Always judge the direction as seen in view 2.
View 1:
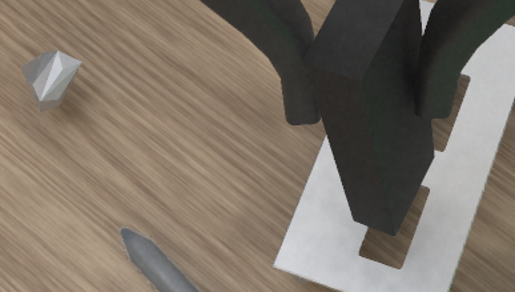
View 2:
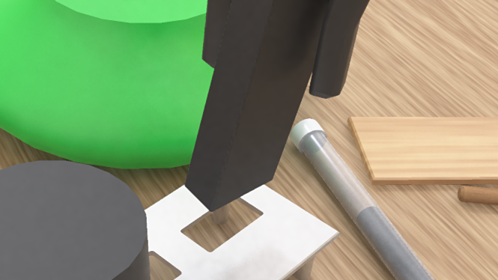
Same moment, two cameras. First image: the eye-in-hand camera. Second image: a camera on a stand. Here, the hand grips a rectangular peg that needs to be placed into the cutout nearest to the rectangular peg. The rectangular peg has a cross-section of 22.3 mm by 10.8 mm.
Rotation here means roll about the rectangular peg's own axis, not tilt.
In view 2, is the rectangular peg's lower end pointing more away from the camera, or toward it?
away

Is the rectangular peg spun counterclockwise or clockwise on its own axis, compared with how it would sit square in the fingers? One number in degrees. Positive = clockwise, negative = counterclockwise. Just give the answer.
+28.3

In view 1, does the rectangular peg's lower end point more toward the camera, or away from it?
away
